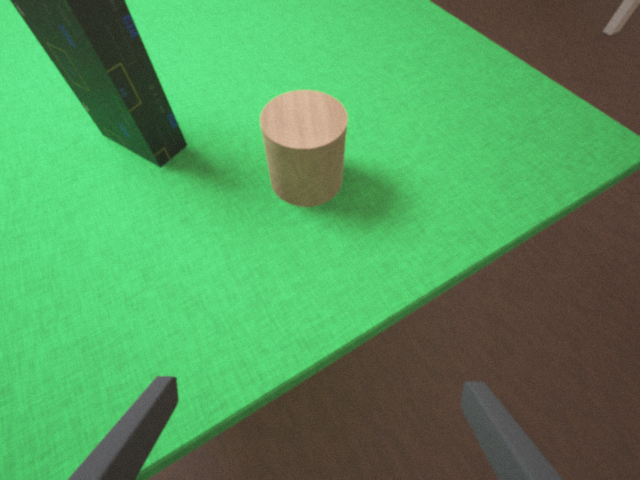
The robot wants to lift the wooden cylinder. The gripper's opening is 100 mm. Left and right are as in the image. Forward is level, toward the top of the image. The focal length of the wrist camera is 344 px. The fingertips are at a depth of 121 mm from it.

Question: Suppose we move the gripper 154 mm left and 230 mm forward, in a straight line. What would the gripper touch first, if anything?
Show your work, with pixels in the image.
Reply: Path of the gripper's tip: (319, 391) to (99, 34)
Height above the table: 119 mm to 119 mm
Nothing is in the way.
Answer: Nothing

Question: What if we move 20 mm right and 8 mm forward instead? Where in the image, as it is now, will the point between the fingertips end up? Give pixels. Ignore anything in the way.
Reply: (374, 368)

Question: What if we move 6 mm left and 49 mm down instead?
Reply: (306, 406)

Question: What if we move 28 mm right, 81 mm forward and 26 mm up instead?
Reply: (389, 167)

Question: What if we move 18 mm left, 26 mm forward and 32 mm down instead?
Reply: (282, 340)
